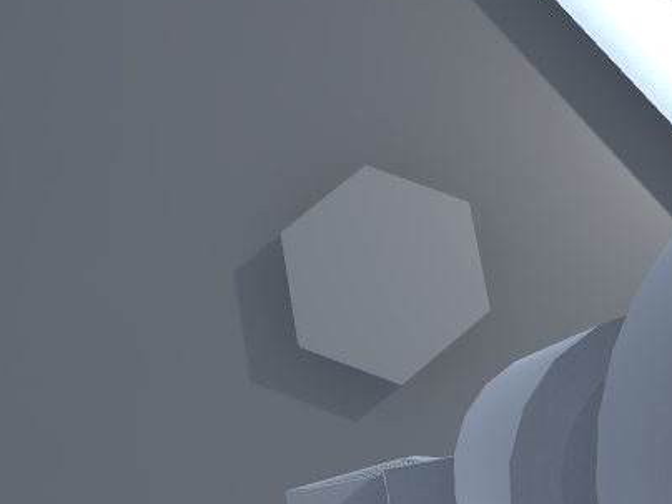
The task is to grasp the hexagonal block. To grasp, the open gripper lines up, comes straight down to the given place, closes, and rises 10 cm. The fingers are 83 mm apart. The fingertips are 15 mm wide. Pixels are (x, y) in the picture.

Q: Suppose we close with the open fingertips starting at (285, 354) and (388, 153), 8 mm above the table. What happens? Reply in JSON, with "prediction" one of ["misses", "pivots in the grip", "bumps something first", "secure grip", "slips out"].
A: {"prediction": "secure grip"}
